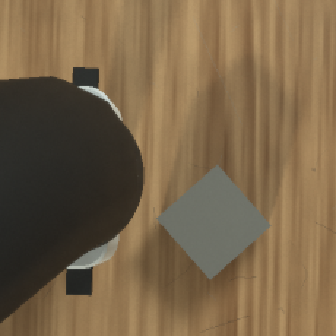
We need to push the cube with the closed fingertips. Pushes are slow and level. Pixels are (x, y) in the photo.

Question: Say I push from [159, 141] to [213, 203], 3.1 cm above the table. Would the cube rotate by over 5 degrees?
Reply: Yes.
